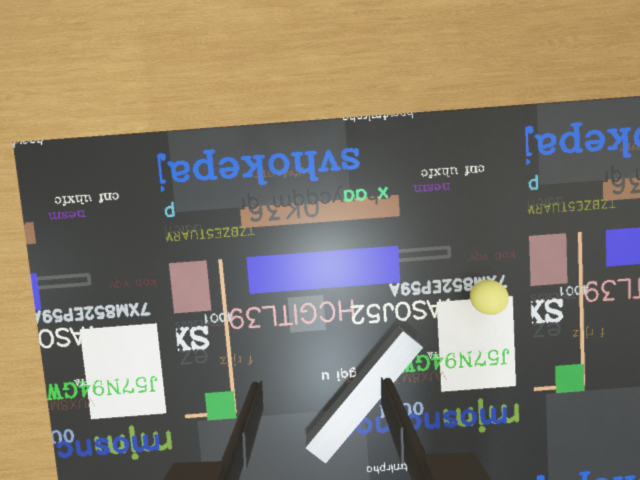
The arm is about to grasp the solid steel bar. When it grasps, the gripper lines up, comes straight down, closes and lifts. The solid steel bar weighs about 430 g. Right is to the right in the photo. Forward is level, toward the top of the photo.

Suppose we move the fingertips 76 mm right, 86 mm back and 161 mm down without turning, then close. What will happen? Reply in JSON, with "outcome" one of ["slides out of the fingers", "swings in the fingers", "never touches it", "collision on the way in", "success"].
{"outcome": "collision on the way in"}
